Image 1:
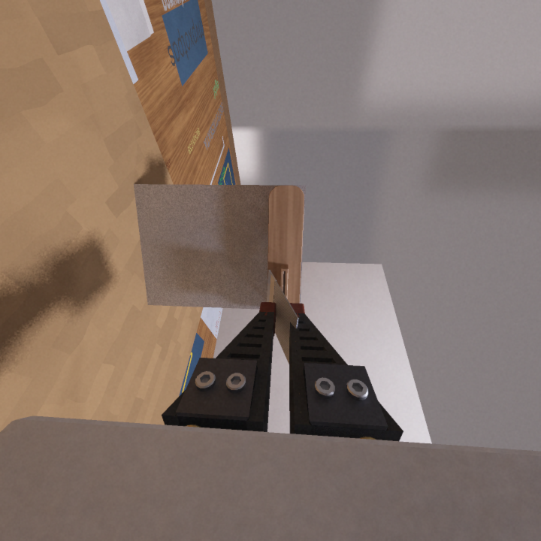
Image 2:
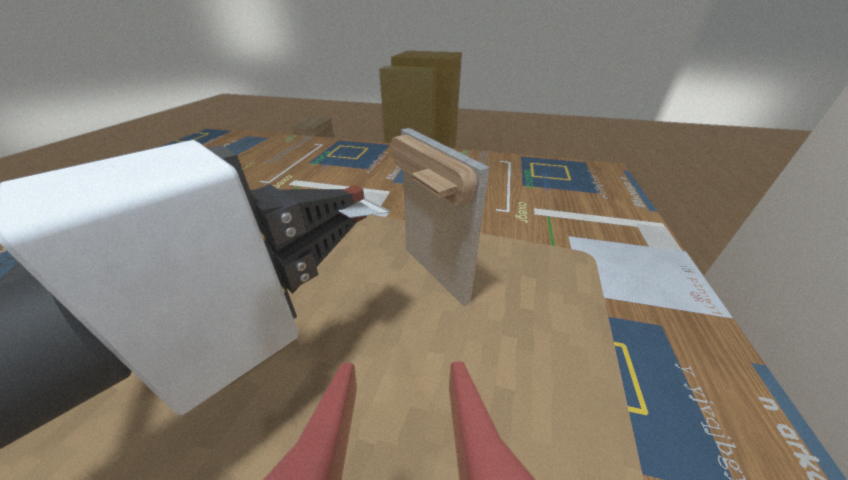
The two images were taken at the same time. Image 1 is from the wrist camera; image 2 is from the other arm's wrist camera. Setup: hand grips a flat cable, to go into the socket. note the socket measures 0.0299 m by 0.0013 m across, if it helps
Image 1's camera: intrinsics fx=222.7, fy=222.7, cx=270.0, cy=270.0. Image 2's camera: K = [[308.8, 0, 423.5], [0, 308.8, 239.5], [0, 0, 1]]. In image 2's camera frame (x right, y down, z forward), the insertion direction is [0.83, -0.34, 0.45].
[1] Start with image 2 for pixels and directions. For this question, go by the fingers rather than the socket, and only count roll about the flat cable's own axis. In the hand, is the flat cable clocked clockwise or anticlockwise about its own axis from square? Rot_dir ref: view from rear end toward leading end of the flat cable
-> clockwise
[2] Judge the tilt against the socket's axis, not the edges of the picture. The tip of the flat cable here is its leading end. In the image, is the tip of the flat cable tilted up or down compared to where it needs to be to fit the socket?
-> down
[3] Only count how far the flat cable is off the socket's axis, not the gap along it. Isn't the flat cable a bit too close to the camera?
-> No
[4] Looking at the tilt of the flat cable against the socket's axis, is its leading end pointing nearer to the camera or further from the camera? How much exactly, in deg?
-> further, 28°
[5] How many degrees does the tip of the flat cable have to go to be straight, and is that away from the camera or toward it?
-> 28°, toward the camera
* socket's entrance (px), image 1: (283,291)
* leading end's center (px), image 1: (267,292)
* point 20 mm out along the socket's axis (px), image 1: (283,302)
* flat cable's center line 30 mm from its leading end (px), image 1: (288,332)
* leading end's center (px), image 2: (375,203)
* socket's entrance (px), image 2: (425,185)
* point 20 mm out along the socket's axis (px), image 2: (400,193)
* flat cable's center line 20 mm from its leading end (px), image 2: (354,205)
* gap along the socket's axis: 33.8 mm
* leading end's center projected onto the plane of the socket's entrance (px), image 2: (416,190)
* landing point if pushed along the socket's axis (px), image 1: (271,276)
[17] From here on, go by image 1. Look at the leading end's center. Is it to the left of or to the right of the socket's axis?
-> left
